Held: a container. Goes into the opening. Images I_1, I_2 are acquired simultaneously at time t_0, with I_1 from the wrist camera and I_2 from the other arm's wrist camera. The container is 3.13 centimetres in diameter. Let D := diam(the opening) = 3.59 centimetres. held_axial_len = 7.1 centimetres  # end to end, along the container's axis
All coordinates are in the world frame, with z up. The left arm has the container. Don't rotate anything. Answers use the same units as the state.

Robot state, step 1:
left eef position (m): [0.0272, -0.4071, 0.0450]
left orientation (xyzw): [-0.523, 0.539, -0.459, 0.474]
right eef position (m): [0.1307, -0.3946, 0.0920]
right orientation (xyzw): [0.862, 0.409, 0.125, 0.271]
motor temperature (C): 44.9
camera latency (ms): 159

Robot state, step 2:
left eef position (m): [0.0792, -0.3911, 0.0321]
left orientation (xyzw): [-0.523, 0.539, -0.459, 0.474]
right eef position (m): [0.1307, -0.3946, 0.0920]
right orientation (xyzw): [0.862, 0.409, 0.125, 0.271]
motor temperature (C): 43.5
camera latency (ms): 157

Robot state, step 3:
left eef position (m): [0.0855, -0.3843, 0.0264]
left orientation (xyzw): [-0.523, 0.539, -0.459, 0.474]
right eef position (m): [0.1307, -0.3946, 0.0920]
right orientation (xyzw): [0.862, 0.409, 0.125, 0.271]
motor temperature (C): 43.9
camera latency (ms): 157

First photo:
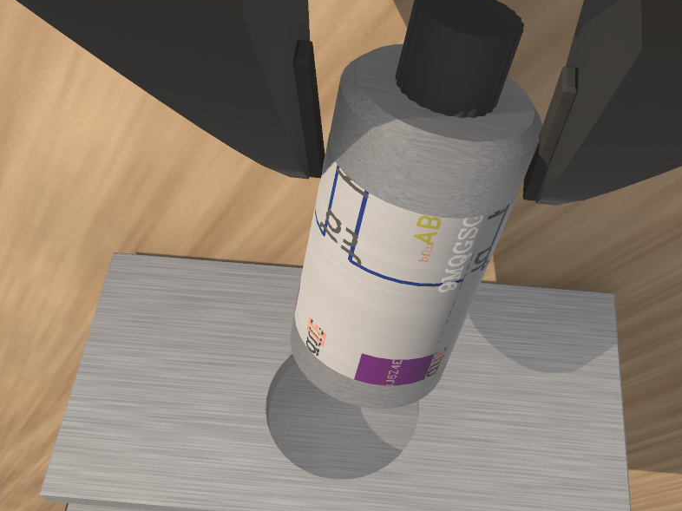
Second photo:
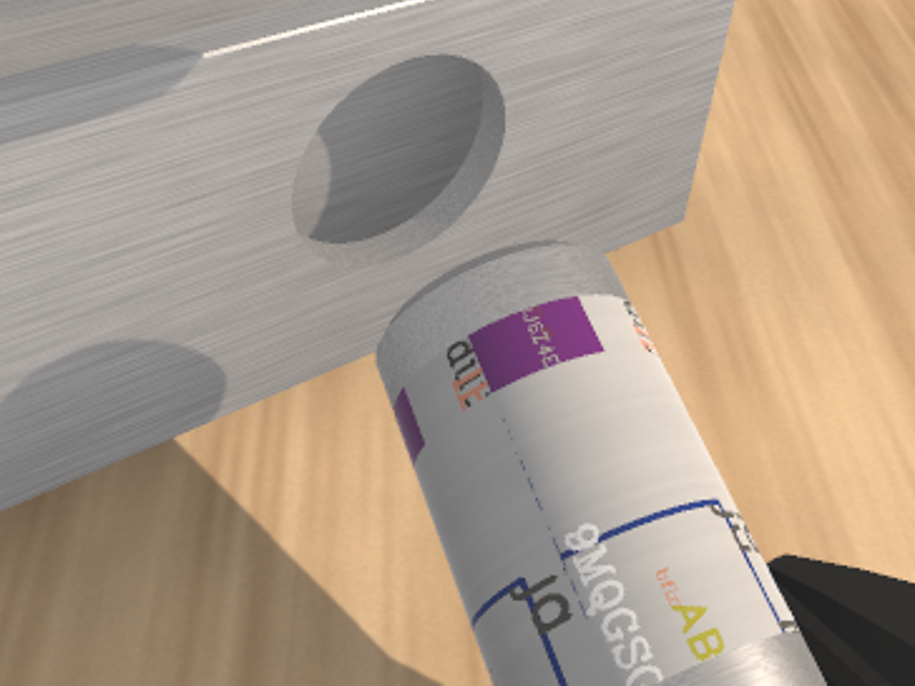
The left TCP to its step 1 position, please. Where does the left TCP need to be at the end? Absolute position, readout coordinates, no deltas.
[0.0272, -0.4071, 0.0450]
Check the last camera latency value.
157 ms
